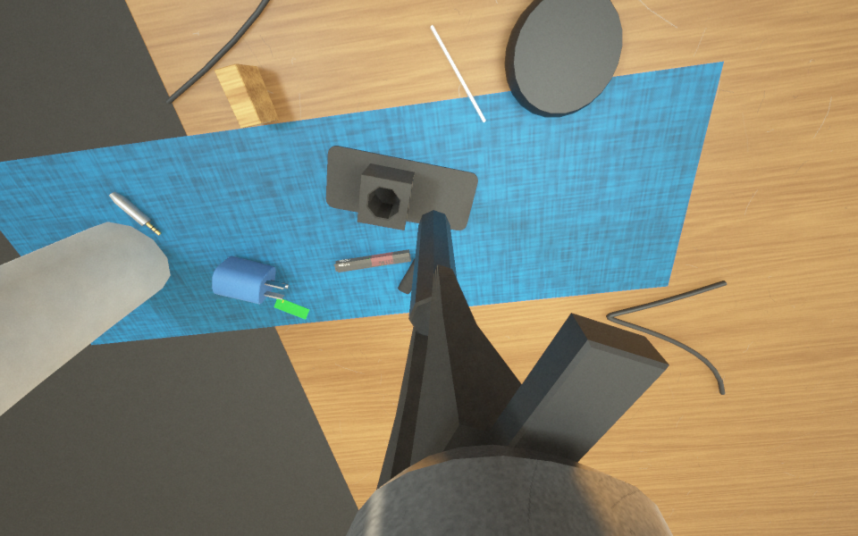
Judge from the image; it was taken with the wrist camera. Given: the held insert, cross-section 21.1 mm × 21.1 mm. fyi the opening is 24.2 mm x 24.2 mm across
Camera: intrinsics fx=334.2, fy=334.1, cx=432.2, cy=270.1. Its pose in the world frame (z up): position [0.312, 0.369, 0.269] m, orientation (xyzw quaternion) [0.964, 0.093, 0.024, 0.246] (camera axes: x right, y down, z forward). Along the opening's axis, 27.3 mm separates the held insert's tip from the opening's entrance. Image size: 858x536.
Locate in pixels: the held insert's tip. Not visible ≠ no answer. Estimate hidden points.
[434, 224]

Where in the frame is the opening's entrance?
[383, 203]

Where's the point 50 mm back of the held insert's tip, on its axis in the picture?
[434, 255]

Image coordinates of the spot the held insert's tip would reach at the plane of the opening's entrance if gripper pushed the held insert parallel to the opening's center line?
[434, 212]

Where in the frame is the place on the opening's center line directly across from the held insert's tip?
[378, 215]

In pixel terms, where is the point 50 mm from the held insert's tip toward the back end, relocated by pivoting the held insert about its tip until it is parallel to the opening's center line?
[434, 255]

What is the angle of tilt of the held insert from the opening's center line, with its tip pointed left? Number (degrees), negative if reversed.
0.0

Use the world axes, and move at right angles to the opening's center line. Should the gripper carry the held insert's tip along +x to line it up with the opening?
No

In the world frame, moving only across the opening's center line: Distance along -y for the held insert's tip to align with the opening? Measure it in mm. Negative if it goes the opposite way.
+0.7

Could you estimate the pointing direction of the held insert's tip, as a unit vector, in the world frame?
[0.00, 0.00, -1.00]

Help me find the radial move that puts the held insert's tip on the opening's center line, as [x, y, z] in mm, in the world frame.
[-40.0, -0.7, 0.0]
